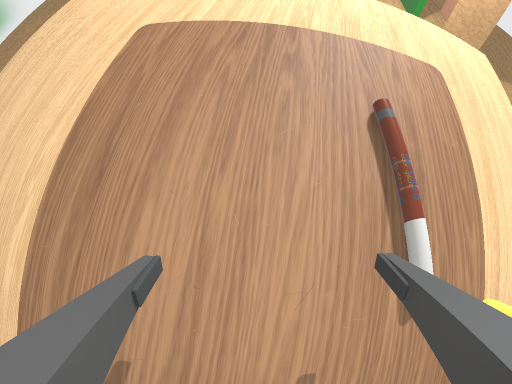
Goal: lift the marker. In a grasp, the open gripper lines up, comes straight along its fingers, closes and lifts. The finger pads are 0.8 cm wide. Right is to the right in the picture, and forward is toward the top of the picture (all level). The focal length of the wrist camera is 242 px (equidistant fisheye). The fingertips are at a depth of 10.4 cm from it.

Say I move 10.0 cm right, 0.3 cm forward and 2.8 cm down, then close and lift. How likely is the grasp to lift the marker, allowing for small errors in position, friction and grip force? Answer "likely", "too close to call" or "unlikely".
likely

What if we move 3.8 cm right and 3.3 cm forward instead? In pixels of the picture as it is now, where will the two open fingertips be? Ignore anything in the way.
(244, 197) and (423, 196)

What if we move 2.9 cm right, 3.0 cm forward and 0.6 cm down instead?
(226, 205) and (406, 204)

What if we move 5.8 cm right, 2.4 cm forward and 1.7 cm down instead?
(281, 223) and (431, 217)
